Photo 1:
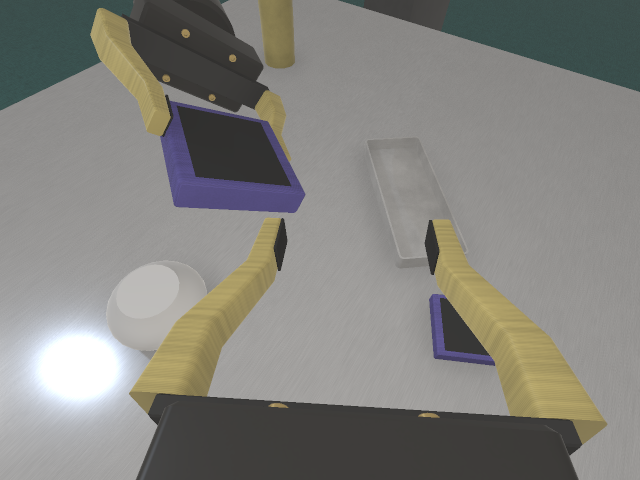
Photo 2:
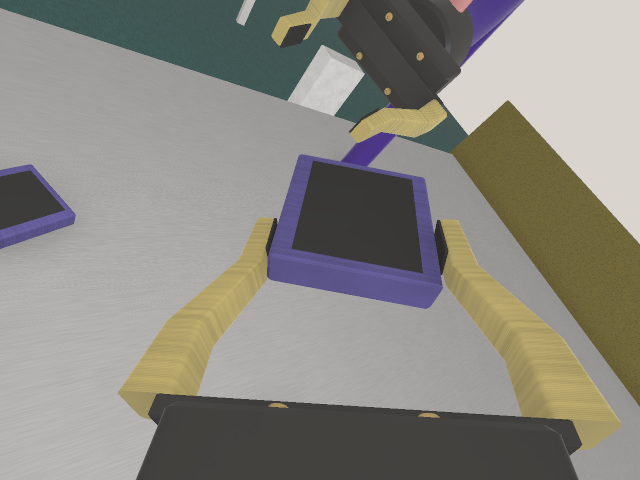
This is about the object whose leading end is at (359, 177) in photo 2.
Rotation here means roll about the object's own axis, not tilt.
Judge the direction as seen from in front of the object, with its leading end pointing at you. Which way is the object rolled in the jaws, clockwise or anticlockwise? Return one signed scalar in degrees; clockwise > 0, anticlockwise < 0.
-11.7
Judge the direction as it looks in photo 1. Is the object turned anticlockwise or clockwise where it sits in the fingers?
Anticlockwise
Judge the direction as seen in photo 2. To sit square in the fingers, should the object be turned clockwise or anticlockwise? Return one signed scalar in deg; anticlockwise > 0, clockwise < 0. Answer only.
11.7
